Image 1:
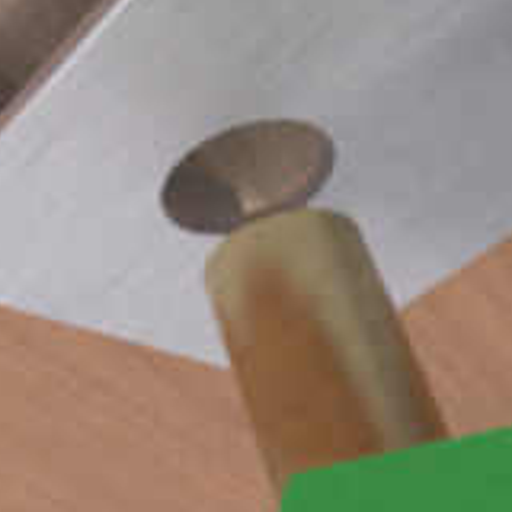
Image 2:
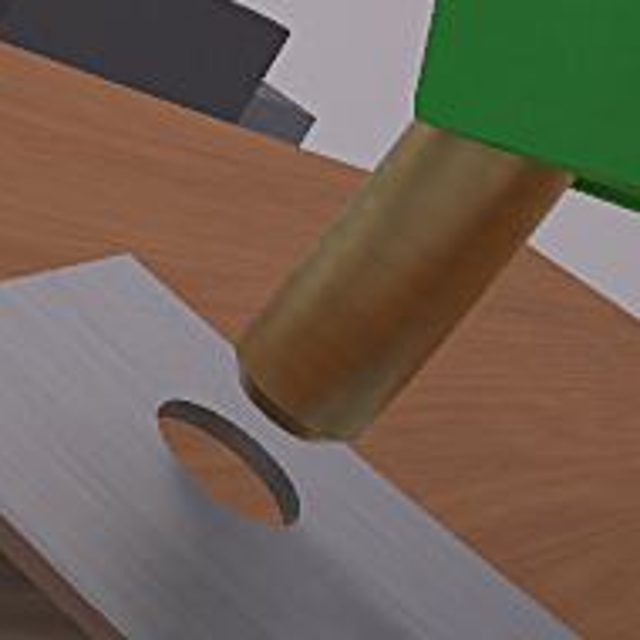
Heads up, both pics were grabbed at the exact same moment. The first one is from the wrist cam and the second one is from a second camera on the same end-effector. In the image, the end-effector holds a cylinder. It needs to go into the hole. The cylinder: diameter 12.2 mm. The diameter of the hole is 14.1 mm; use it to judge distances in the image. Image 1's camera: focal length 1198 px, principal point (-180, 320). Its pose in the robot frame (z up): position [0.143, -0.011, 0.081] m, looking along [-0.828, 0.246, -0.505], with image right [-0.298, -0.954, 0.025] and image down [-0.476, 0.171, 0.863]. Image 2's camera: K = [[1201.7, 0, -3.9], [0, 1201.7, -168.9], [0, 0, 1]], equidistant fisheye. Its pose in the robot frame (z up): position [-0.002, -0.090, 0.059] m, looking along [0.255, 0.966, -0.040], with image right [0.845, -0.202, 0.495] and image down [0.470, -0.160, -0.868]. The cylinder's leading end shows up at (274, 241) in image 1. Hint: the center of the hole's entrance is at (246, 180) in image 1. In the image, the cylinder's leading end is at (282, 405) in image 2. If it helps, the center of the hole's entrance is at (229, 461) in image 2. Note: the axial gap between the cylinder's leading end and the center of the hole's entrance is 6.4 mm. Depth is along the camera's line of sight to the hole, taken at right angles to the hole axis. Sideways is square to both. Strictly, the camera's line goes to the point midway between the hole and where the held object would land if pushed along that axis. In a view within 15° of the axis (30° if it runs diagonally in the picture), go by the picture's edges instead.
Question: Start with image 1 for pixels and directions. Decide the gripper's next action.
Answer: It's lined up and straight, so push it straight in.
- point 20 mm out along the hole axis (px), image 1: (325, 385)
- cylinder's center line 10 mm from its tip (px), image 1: (314, 345)
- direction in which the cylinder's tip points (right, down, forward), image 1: [-0.08, -0.81, 0.58]
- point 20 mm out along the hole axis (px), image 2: (400, 267)
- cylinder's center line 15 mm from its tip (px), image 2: (411, 254)
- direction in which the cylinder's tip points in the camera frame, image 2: [-0.57, 0.82, 0.10]
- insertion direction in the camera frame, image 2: [-0.57, 0.82, 0.10]
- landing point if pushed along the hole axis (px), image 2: (228, 463)
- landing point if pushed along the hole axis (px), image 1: (251, 181)
